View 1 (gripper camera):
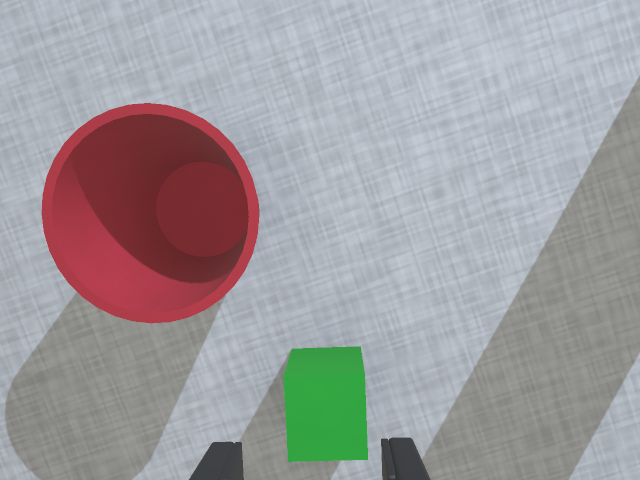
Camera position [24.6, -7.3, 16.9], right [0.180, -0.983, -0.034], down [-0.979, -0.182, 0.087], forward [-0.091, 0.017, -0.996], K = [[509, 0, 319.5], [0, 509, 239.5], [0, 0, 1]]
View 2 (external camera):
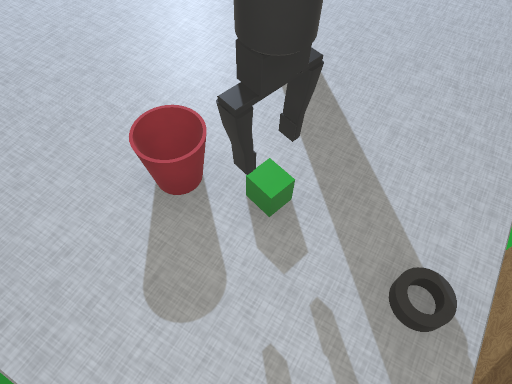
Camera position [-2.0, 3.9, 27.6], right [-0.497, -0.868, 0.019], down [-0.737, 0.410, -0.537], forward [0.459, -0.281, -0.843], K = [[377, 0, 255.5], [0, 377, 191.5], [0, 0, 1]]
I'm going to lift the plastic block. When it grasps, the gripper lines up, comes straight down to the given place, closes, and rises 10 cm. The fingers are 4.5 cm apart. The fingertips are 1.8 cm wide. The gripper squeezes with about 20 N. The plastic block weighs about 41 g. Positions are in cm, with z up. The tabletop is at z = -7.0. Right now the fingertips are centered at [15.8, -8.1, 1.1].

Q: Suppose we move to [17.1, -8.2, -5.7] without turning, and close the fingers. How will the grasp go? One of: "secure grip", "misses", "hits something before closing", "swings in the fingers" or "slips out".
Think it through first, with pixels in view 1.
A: Open fingertips: [278, 361] and [376, 358]
Their height above the table: 1.3 cm
Way in: clear.
The fingers overlap it by 2.4 cm from their tips.
Width at the pads: 3.2 cm
Once gripped, the pads press on it head-on.
Weight: about 41 g
Center of mass: [326, 399], 1.6 cm horizontally from the middle of where it's gripped
The pads can hold that.
Answer: secure grip

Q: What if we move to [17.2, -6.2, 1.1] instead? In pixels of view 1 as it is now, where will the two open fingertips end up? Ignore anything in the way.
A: [191, 417] and [329, 414]

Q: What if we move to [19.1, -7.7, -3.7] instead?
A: [268, 330] and [376, 327]

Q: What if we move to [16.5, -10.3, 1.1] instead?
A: [312, 461] and [452, 458]
